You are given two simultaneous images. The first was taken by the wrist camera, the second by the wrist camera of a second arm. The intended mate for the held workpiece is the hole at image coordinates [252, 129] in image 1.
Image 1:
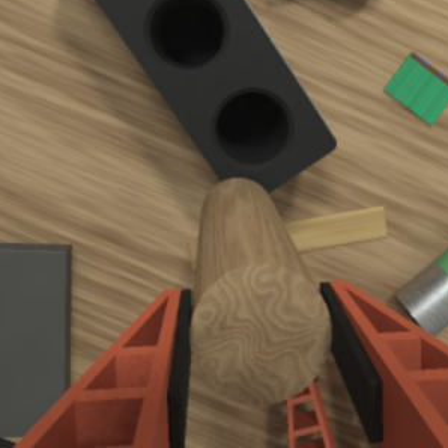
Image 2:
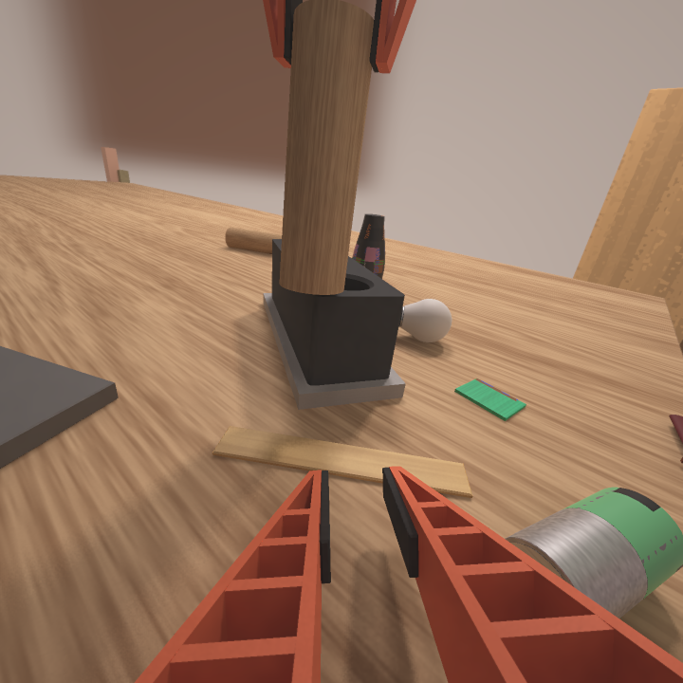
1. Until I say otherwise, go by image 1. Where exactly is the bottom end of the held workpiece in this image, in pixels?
(237, 214)
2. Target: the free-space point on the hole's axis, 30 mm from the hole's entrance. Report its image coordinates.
(260, 144)
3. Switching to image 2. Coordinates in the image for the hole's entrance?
(343, 281)
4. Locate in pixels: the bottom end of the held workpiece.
(312, 286)
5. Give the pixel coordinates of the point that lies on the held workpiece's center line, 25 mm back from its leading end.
(317, 228)
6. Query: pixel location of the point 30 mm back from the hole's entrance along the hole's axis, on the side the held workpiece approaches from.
(349, 222)
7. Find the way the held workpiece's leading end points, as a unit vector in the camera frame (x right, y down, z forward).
[-0.12, 0.92, 0.37]
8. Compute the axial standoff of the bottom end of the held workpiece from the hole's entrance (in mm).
4.4
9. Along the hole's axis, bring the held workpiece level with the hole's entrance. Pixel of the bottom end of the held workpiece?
(311, 295)
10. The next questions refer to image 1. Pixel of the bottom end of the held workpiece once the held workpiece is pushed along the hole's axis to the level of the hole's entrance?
(237, 210)
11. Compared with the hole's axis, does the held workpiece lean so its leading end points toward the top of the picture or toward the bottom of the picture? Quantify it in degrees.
4 deg down
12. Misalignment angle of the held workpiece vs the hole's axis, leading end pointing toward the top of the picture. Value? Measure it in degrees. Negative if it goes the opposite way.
-4
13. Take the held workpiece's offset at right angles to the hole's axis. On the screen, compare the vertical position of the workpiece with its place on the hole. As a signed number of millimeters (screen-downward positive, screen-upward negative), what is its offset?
+32.8 mm
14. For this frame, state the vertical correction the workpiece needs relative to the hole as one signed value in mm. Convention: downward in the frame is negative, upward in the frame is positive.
+32.8 mm
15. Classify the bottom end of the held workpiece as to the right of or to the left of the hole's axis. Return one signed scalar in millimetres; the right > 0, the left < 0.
-6.3
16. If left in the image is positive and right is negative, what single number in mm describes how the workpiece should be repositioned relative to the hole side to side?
-6.3 mm
